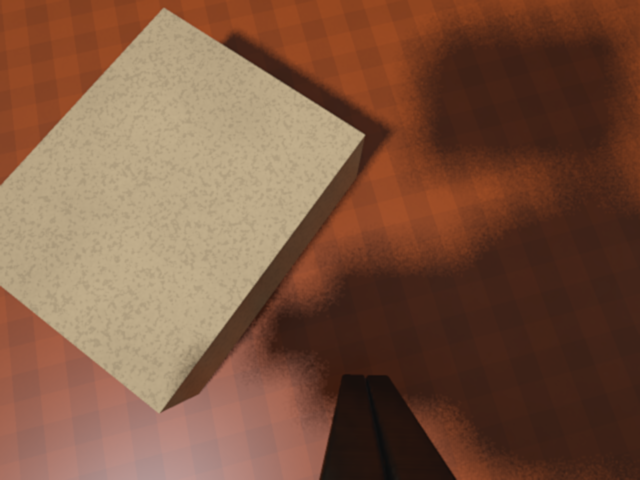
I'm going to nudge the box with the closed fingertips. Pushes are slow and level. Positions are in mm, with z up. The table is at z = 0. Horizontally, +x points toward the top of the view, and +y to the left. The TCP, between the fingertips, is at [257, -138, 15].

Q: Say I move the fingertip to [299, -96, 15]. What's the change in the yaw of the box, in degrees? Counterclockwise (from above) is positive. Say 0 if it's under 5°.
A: 0

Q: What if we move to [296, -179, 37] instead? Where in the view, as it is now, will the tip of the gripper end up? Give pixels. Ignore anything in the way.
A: [561, 211]
